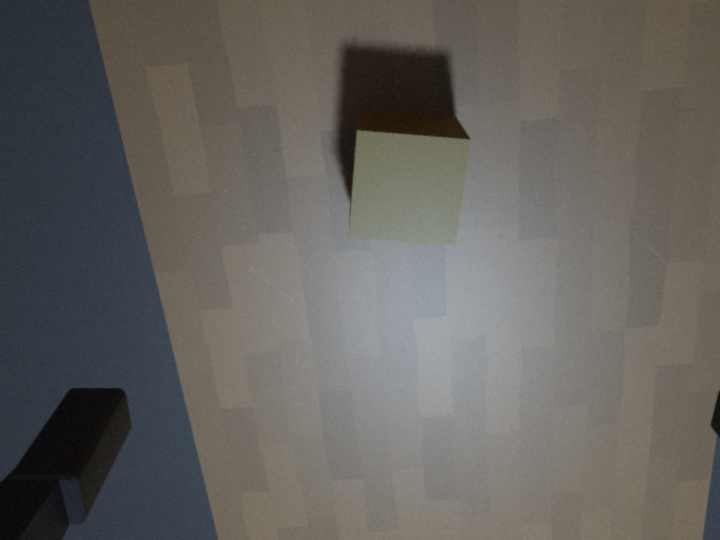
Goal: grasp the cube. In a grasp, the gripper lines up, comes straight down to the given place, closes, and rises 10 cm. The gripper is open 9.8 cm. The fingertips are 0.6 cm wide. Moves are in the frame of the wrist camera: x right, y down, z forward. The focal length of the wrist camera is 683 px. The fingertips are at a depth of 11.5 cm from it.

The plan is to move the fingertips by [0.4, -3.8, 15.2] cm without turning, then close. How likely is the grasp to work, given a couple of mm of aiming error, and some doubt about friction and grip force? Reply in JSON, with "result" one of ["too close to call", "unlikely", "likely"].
{"result": "too close to call"}
